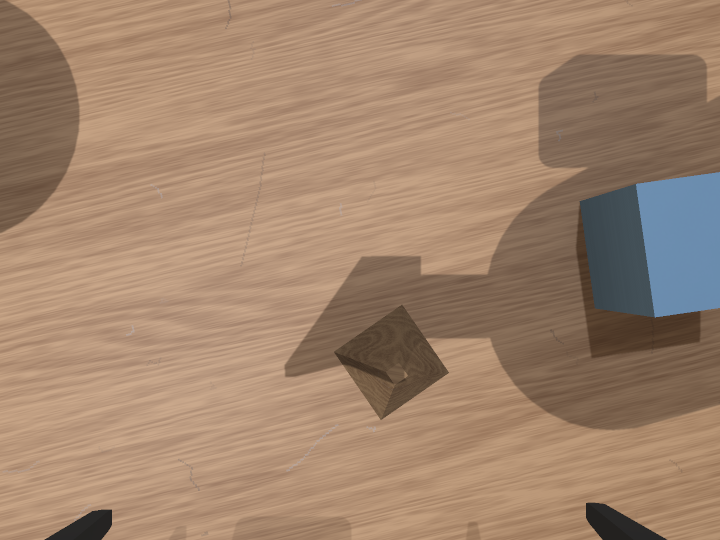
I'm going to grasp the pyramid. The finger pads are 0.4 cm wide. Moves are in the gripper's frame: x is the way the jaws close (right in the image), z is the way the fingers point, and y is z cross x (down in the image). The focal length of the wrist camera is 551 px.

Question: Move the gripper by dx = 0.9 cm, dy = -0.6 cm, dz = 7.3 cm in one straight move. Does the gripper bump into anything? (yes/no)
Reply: no

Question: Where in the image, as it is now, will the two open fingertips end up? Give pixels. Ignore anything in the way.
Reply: (228, 407) and (523, 404)

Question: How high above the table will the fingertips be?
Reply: 2.1 cm
